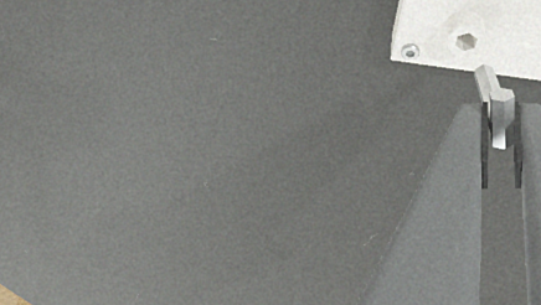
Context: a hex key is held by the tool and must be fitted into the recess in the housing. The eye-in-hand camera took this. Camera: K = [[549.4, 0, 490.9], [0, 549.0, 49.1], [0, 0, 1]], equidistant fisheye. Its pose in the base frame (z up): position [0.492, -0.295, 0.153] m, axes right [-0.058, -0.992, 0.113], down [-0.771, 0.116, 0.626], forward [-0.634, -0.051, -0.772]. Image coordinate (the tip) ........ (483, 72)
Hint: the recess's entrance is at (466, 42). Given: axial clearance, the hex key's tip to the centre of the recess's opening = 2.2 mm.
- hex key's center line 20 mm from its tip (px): (494, 106)
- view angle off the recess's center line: 38°
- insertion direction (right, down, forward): [-0.11, -0.63, 0.77]
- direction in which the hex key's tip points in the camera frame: [-0.16, -0.44, 0.88]
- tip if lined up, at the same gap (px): (466, 46)
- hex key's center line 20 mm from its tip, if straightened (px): (490, 118)
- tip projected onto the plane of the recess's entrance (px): (483, 67)

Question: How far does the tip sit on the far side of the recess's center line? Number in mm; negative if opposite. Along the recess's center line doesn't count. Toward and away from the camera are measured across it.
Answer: 11.2

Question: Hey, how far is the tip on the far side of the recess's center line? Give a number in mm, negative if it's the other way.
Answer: 11.2

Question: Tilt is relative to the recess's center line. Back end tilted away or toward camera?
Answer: toward

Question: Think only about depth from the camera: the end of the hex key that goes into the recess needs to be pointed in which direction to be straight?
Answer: Toward the camera

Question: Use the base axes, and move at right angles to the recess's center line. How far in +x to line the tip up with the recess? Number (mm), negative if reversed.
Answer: 11.1

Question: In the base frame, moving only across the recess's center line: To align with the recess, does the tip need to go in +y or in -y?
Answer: +y

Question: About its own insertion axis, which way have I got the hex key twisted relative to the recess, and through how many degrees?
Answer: Counterclockwise, through 15 degrees.

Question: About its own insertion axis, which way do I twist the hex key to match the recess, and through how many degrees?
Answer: Clockwise, through 15 degrees.

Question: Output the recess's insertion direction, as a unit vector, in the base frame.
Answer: [0.00, 0.00, -1.00]

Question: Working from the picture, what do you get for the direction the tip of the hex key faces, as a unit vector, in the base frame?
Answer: [-0.21, 0.07, -0.98]

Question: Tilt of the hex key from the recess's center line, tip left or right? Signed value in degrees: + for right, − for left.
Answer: -4
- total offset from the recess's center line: 11.9 mm
